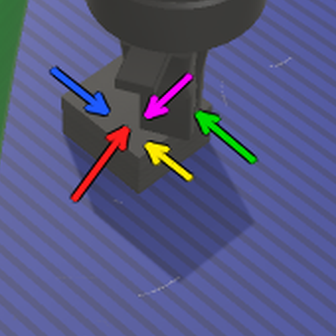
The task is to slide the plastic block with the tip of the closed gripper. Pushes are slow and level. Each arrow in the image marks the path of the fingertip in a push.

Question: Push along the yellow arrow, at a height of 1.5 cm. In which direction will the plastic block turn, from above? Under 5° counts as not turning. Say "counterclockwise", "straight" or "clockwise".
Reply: clockwise
